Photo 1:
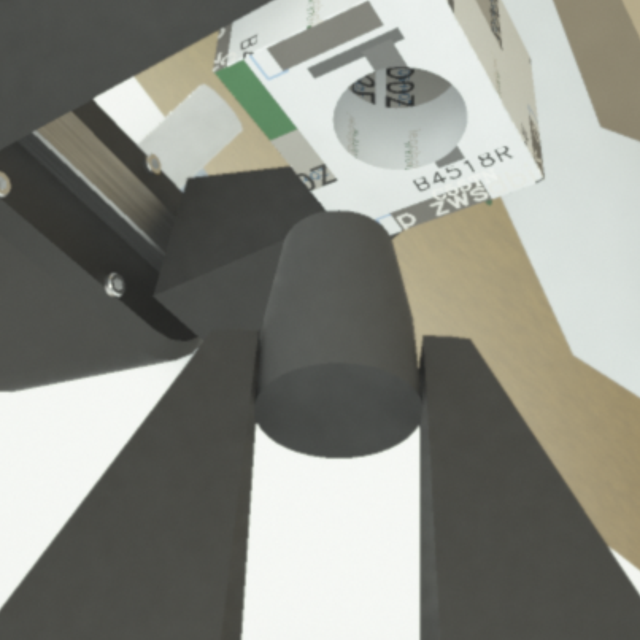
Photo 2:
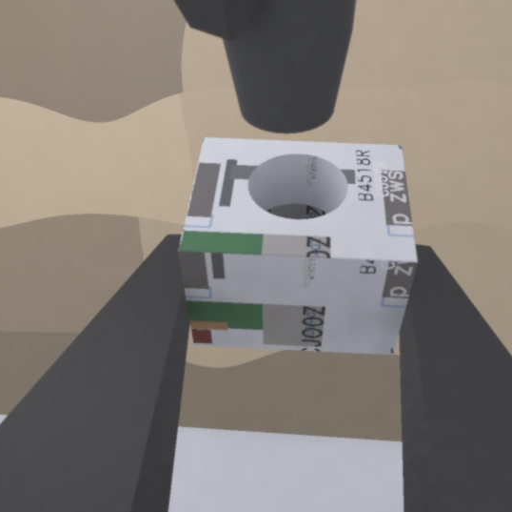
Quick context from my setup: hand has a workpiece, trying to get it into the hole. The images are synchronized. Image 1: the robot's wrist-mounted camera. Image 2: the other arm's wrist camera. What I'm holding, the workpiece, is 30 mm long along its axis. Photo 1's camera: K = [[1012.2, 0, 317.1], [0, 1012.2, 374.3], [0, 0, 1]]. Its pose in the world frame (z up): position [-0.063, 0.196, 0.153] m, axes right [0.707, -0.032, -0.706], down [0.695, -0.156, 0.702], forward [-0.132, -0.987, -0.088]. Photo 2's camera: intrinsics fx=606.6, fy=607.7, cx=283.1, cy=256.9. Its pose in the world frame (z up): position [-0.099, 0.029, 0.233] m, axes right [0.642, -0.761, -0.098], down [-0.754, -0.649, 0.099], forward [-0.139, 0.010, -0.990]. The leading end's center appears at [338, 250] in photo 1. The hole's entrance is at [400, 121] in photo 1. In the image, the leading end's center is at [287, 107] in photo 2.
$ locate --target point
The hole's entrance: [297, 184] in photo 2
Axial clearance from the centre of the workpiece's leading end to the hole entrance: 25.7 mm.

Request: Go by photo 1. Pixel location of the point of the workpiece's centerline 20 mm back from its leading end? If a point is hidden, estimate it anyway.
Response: [338, 354]

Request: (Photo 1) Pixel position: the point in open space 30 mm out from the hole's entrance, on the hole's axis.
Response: [401, 262]

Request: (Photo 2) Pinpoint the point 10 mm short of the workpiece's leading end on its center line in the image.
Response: [286, 54]

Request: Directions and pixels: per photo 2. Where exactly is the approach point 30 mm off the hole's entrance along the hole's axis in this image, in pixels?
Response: [303, 58]

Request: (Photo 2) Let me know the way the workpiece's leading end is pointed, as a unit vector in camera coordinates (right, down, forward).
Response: [0.01, 0.71, 0.70]

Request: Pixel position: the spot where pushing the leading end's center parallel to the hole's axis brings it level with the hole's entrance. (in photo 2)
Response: [285, 213]

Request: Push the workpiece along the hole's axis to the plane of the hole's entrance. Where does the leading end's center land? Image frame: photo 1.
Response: [342, 131]

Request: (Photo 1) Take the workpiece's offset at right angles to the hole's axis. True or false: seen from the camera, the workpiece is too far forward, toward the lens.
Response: False

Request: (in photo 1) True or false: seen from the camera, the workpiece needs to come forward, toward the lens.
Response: True

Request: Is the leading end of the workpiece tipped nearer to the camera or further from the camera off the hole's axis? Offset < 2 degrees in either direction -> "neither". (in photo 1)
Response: Further

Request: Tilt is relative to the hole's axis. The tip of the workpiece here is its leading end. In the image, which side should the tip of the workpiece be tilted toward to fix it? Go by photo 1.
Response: Right
